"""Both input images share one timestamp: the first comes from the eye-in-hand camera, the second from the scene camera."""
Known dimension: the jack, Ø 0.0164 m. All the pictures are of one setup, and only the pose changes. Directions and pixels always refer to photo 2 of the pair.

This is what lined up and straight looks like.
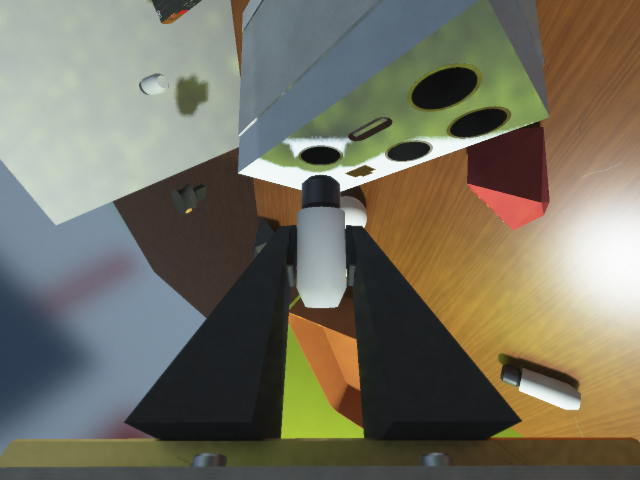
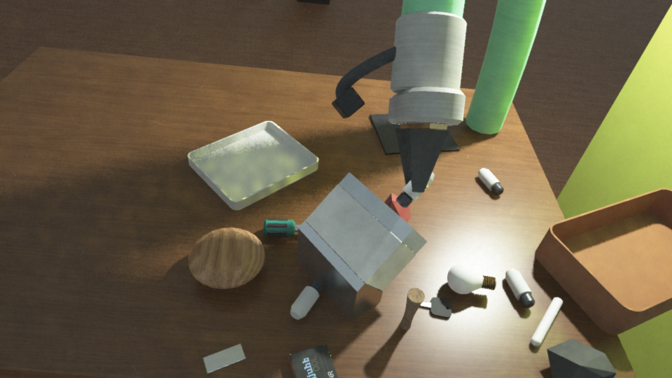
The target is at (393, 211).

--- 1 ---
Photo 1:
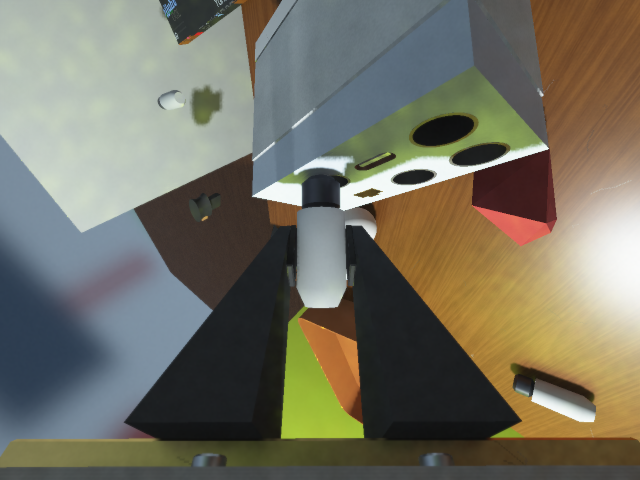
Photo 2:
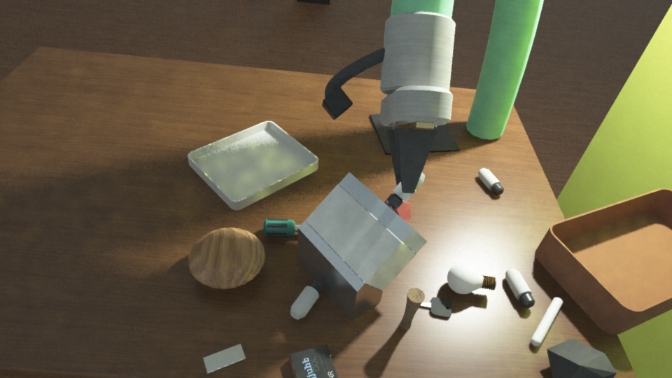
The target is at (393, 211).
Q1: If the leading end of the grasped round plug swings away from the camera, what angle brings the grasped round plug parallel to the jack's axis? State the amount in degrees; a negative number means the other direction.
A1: 0

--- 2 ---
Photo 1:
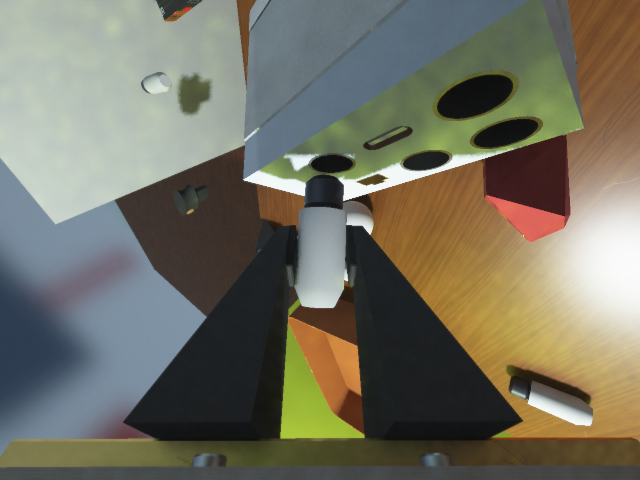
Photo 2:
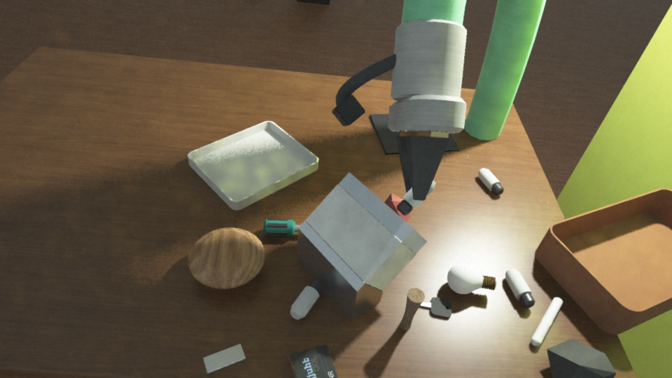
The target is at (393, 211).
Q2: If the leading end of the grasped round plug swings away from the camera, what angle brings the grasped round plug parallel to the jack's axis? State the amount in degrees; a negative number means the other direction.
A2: -3

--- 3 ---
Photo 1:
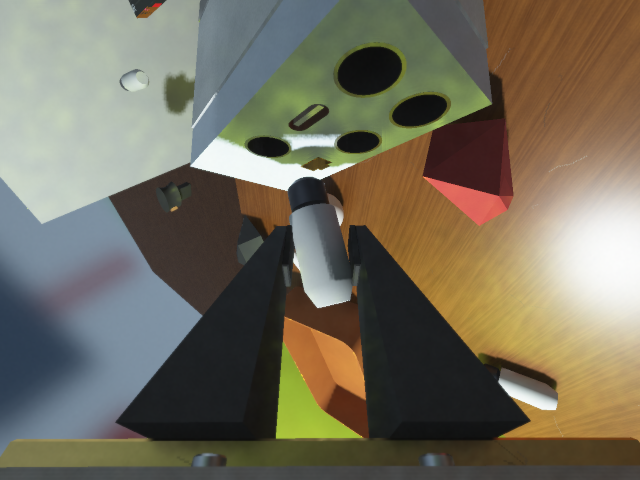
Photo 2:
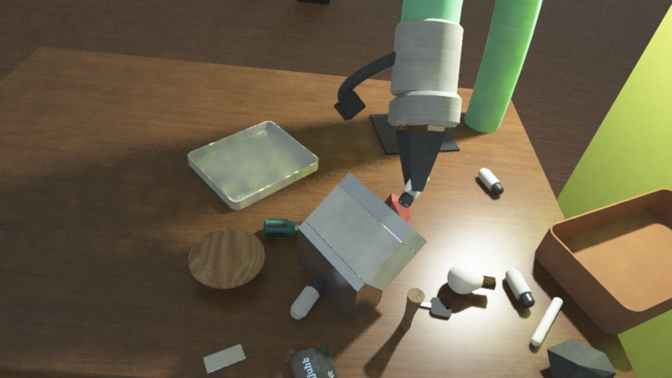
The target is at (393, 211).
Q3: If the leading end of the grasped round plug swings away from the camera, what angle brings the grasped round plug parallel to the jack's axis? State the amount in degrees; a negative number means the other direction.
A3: 11
